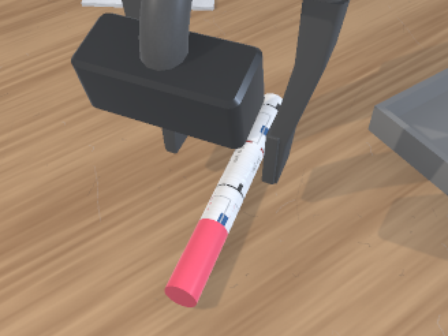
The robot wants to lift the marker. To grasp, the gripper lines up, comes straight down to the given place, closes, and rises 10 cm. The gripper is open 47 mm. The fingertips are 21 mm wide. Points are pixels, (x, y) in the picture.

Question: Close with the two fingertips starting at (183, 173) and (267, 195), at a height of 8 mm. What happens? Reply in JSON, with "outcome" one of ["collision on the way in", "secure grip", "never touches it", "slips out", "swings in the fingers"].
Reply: {"outcome": "secure grip"}
